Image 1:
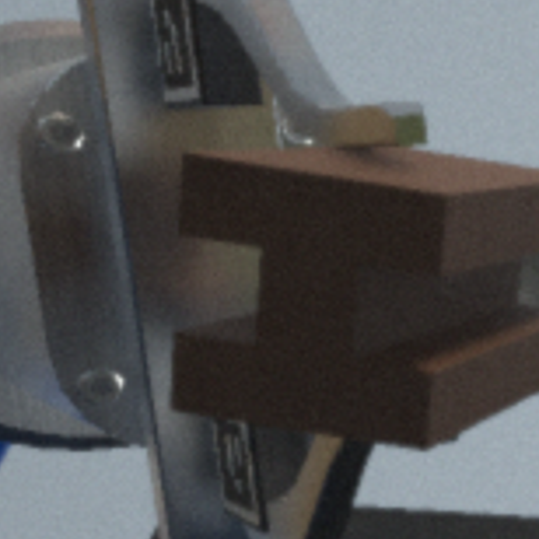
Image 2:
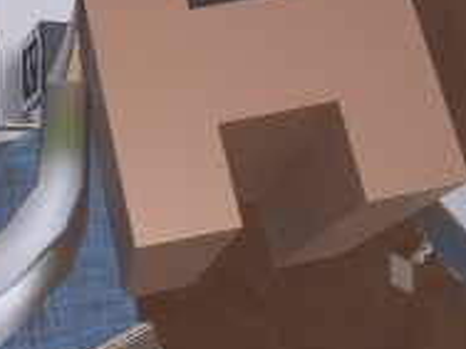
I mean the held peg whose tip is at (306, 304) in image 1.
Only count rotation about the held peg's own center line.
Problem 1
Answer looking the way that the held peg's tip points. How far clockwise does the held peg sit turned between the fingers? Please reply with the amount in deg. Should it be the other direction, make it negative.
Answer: -11
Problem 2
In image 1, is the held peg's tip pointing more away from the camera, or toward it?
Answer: toward
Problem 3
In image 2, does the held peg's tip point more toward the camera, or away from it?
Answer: away
